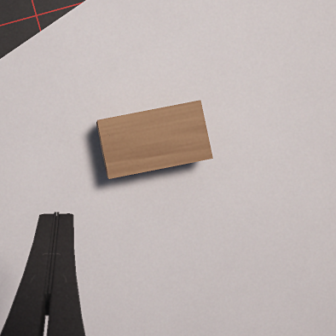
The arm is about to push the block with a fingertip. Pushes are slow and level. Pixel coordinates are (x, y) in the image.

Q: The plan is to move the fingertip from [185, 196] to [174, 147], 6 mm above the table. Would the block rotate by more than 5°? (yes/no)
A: yes
